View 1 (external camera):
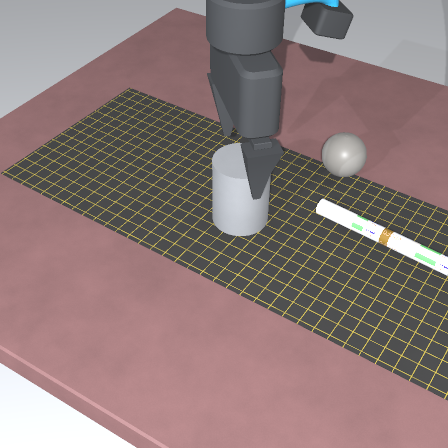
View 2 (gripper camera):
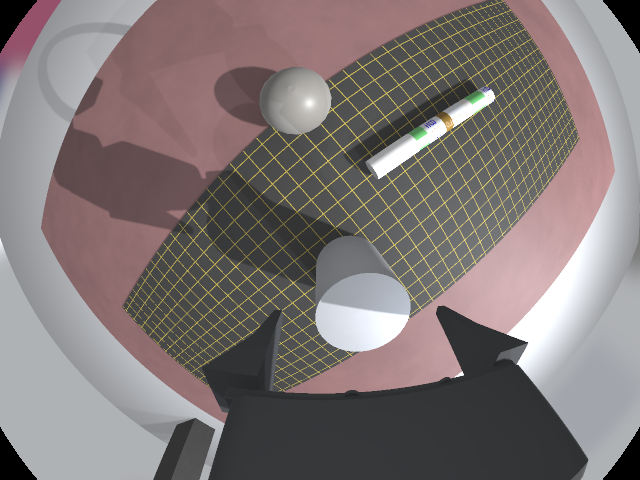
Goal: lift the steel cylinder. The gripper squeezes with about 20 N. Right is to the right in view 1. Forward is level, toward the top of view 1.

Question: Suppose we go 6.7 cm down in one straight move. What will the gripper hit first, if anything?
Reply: The steel cylinder
